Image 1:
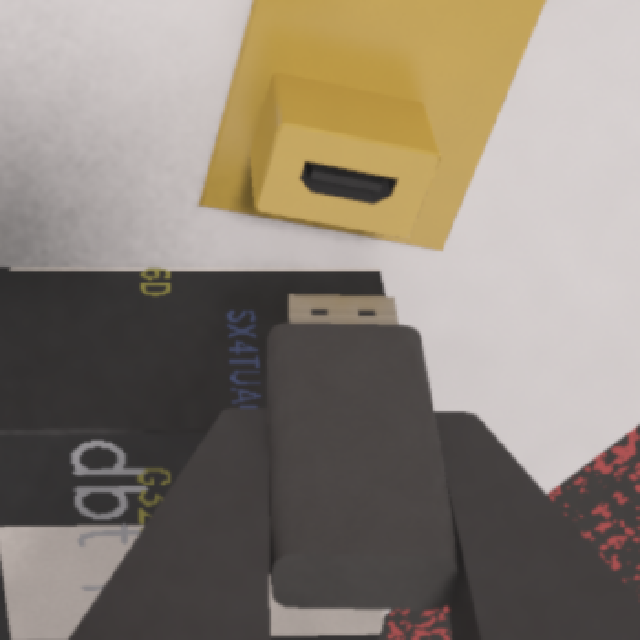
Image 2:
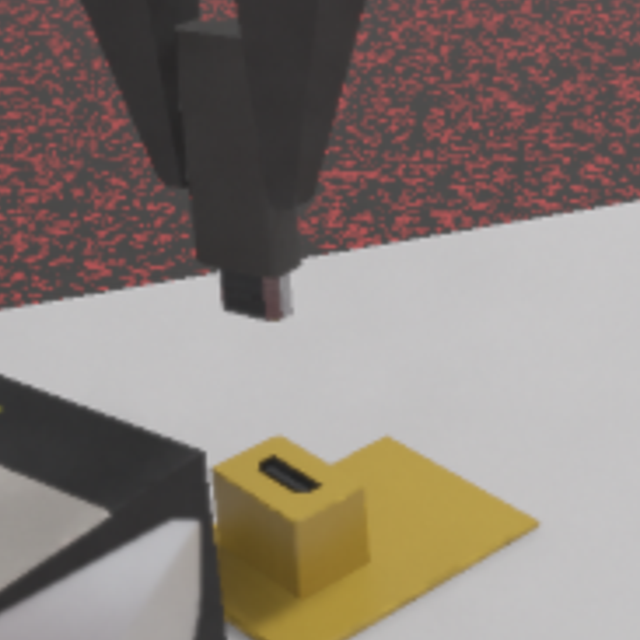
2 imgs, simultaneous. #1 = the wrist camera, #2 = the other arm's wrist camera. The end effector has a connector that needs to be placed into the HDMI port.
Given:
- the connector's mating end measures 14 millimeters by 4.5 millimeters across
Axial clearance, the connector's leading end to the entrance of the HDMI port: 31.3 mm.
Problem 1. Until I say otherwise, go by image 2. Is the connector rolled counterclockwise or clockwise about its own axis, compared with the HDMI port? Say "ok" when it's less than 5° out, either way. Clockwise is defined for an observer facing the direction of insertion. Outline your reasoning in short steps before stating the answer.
Across its tip, its midline runs from (223, 305) to (284, 320)
Matched to the HDMI port, that would run from (230, 302) to (278, 323)
So it's rolled about 13° counterclockwise
=> Counterclockwise

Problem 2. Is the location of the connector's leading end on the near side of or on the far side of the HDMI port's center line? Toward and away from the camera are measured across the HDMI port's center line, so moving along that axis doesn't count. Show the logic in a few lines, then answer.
Image 2: tip at (253, 312), HDMI port at (286, 475)
Image 1: tip at (340, 308), HDMI port at (347, 184)
Let g be the gap along the axis, d the offset away from image 2's camera, and s the offset to the right in image 2
s ≈ -2.9 mm
In image 2 it looks 28.1 mm out along the axis: 0.85 g + 0.53 d = 28.1
In image 1 it looks 16.0 mm out along the axis: 0.54 g - 0.73 d - 0.42 s = 16.0
Solving: g = 31.3 mm, d = 2.9 mm
=> Far side

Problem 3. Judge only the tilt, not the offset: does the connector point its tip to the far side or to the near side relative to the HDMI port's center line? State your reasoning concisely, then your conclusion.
Tip at (253, 312)
50 mm back along its center line: (227, 31)
If it were straight, that would be at (226, 39)
The difference has a component of 9.1 px to the far side
At about 1.99 px/mm, that's 9.1 / 1.99 = 4.6 mm
Its back end leans asin(4.6 / 50) = 5° that way, so its tip points to the near side
=> Near side
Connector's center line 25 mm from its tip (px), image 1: (350, 426)
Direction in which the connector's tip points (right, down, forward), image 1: [0.00, -0.59, 0.81]
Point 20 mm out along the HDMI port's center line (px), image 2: (277, 376)
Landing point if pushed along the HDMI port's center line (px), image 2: (269, 468)
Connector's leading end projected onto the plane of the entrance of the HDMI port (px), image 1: (319, 183)
